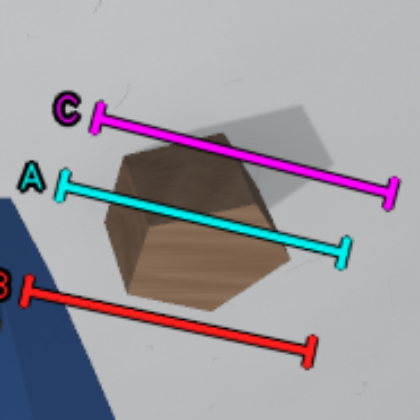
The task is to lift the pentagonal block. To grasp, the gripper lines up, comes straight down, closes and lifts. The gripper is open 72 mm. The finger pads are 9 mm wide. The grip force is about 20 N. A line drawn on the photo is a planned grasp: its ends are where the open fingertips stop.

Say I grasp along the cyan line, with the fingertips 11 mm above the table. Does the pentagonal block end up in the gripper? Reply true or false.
true
